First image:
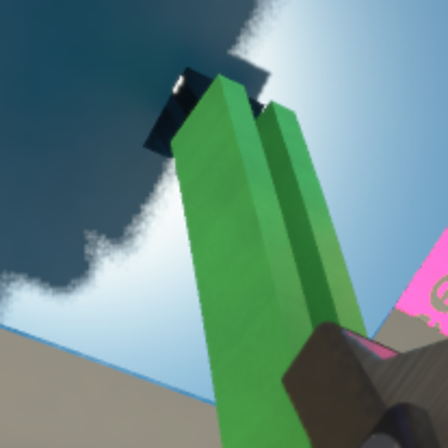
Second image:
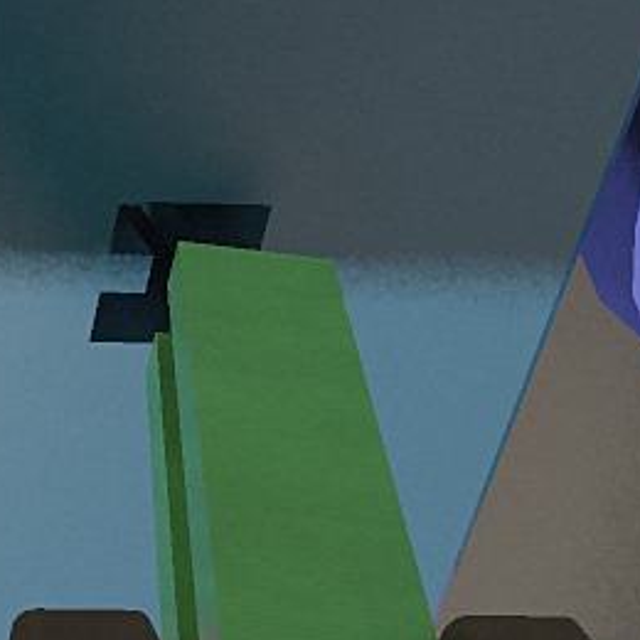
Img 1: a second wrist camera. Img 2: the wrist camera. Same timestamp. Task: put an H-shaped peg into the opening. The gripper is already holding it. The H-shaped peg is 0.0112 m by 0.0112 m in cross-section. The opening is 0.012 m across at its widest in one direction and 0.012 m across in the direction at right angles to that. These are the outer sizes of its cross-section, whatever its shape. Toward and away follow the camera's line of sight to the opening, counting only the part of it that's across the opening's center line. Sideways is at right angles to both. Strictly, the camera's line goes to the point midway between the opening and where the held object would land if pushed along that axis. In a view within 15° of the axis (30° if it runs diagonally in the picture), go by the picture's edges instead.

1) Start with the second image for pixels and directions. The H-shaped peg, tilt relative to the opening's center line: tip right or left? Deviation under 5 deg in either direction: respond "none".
Right
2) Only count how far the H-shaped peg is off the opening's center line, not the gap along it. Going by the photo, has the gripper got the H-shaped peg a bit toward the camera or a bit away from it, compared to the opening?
A bit away from the camera, 2.5 mm.
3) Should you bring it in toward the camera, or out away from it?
In toward the camera
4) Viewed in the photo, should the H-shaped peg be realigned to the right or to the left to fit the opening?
Left
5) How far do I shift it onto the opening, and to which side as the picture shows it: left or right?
1.6 mm to the left
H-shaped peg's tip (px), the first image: (232, 126)
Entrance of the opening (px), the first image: (204, 125)
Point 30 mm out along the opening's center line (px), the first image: (274, 232)
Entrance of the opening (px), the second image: (178, 275)
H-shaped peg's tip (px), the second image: (236, 318)
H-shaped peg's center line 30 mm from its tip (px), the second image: (269, 524)
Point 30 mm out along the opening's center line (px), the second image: (313, 468)
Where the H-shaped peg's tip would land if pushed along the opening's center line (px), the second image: (211, 284)
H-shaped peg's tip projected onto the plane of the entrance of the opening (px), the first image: (219, 109)
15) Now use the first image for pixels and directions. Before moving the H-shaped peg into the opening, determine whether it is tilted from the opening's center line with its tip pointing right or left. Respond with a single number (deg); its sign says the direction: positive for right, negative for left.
5
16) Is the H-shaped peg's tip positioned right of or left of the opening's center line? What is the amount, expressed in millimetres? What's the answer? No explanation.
Right, 1.8 mm
